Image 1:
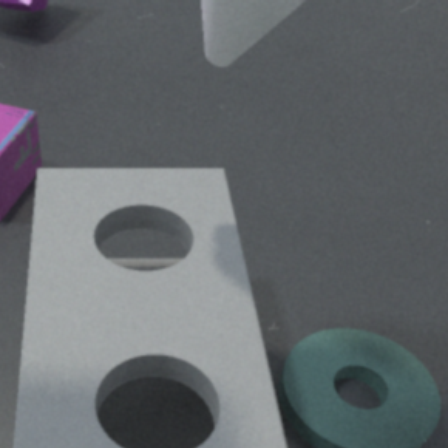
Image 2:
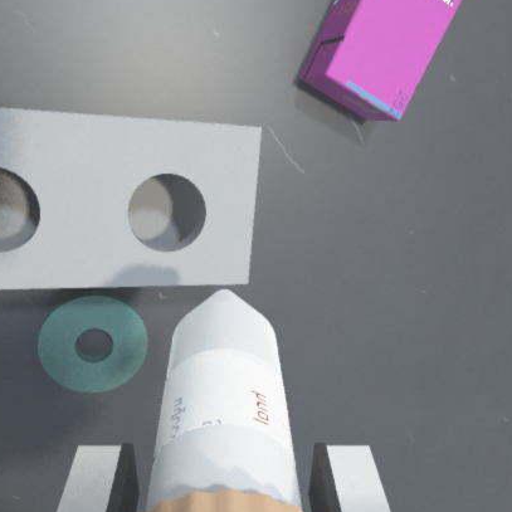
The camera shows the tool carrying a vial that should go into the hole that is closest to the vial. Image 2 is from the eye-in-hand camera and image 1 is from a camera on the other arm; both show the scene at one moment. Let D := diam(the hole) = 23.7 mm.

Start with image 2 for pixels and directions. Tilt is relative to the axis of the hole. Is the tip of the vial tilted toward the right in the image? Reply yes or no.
yes

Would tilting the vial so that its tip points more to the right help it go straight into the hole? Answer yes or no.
no

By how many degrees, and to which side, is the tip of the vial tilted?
15° to the right

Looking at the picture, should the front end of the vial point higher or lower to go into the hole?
lower

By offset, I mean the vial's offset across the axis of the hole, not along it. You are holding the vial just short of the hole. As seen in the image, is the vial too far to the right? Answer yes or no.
Yes

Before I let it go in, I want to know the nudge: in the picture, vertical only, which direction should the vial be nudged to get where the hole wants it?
Up
